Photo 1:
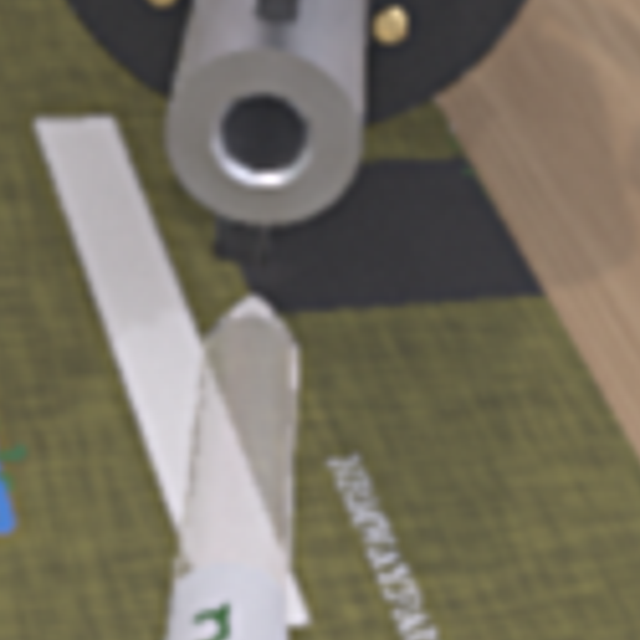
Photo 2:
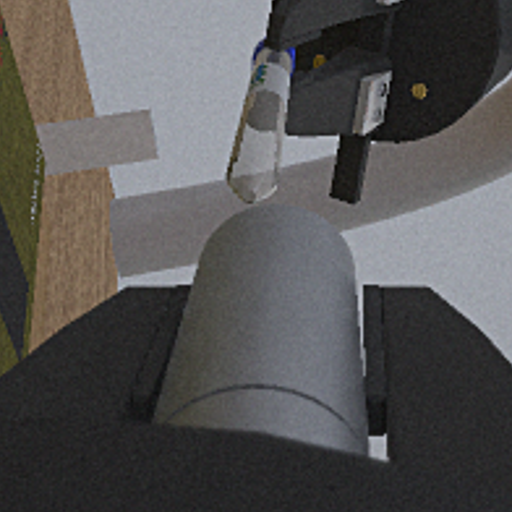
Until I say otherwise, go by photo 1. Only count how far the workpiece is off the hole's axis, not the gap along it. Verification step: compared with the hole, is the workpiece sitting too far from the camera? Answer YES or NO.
YES
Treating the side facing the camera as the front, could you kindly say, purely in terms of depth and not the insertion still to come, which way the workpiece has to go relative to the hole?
Toward the front
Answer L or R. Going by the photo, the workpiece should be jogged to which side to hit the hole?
L
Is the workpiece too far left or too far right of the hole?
right
